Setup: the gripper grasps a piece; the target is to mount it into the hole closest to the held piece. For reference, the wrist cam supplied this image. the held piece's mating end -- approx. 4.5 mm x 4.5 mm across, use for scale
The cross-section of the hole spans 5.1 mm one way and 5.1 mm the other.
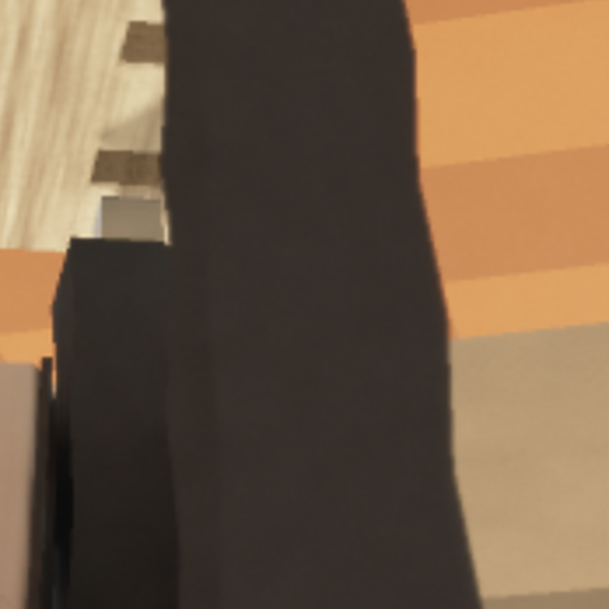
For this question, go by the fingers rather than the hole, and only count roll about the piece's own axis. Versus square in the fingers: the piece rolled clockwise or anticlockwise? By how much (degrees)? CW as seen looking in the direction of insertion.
9° clockwise
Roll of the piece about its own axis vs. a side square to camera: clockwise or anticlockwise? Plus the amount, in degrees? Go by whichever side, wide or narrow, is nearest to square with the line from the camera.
9° clockwise
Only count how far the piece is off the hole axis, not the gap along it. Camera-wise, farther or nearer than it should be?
Farther
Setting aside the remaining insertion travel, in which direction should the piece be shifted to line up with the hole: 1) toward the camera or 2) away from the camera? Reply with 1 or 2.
1
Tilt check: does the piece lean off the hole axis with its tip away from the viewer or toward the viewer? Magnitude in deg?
0°
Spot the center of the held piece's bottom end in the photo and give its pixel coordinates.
(127, 212)
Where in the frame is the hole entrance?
(128, 170)
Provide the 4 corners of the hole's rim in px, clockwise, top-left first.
(98, 151), (169, 155), (158, 190), (89, 185)
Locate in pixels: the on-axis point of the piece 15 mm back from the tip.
(129, 414)
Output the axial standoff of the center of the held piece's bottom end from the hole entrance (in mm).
2.3
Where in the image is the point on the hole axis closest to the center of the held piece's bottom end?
(129, 200)
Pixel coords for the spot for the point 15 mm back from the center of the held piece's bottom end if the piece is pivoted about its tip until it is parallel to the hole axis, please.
(129, 414)
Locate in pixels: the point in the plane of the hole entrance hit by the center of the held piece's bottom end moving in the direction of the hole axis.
(126, 182)
